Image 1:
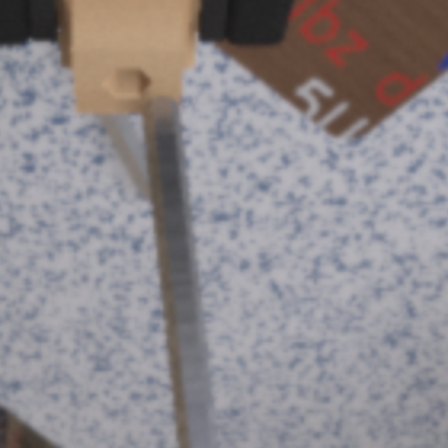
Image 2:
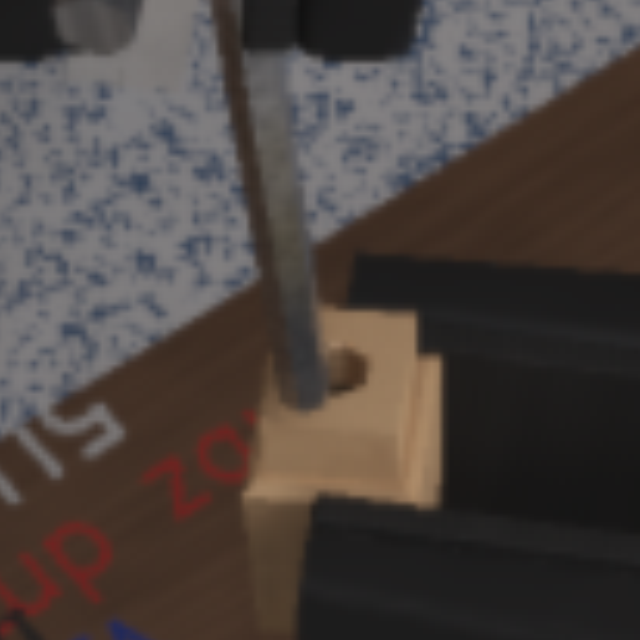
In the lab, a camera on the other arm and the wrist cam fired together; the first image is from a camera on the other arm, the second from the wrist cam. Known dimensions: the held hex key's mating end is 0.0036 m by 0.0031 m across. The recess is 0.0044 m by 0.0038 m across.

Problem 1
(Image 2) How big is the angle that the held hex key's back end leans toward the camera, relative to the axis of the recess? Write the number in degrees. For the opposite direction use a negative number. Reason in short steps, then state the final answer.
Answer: Leading end at [305, 393]
30 mm back along its center line: [257, 88]
If it were straight, that would be at [279, 46]
The difference has a component of 37.4 px toward the camera
At about 13.99 px/mm, that's 37.4 / 13.99 = 2.7 mm
Its back end leans asin(2.7 / 30) = 5° that way, so its leading end points away from the camera
Answer: 5
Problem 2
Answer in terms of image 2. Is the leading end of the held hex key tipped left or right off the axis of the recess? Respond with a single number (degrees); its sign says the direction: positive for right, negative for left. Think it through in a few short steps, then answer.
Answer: Leading end at [305, 393]
30 mm back along its center line: [257, 88]
If it were straight, that would be at [279, 46]
The difference has a component of 24.7 px left
At about 18.06 px/mm, that's 24.7 / 18.06 = 1.4 mm
Its back end leans asin(1.4 / 30) = 3° that way, so its leading end points right
Answer: 3
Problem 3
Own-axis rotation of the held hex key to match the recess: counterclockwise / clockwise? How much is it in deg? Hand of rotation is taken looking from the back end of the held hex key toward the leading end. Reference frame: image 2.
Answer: Hard to tell from this view: somewhere between 9° clockwise and 18° counterclockwise. I'd look again from closer, or from another side.
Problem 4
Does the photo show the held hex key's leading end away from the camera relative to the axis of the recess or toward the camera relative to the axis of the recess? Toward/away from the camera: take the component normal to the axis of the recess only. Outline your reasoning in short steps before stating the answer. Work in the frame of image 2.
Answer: Image 2: leading end at [305, 393], recess at [339, 369]
Image 1: leading end at [159, 105], recess at [127, 83]
Let g be the gap along the axis, d the offset away from image 2's camera, and s the offset to the right in image 2
s ≈ -2.4 mm
In image 2 it looks -1.4 mm out along the axis: 0.62 g + 0.78 d + 0.01 s = -1.4
In image 1 it looks 2.9 mm across the axis (right is positive): -0.98 d - 0.19 s = 2.9
Solving: g = 0.9 mm, d = -2.5 mm
Answer: Toward
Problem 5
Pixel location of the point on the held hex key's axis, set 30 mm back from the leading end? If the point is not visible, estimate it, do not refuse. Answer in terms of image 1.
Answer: [194, 413]
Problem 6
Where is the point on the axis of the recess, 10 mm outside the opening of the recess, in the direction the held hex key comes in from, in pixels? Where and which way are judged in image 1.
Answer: [127, 182]
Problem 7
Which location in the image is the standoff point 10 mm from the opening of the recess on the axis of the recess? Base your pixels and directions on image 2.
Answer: [333, 267]
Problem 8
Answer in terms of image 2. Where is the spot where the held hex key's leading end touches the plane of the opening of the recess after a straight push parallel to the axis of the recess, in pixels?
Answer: [306, 402]
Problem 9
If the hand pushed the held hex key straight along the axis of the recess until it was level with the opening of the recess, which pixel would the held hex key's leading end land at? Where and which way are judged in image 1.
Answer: [159, 95]
